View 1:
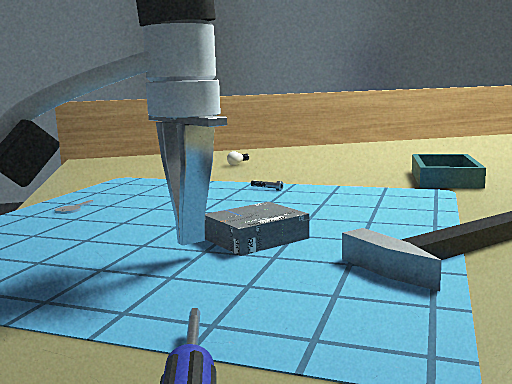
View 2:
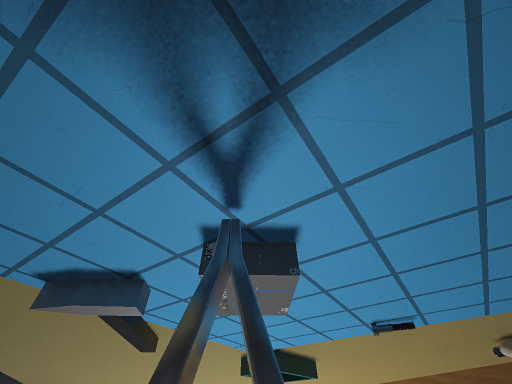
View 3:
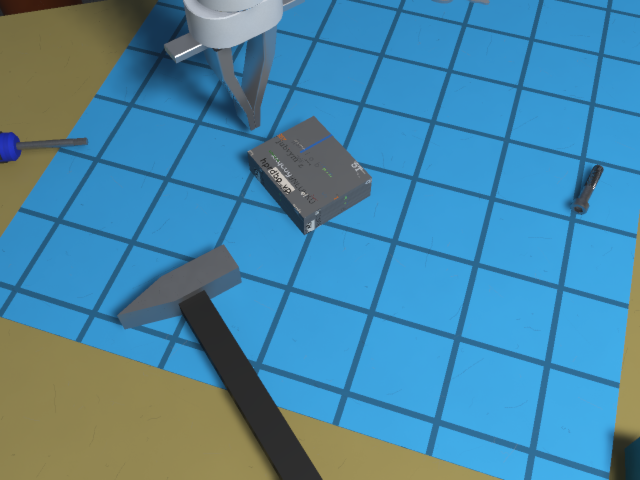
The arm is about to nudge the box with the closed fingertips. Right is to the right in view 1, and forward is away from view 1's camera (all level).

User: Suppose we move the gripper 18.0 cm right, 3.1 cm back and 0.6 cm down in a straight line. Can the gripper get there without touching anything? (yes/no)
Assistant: no
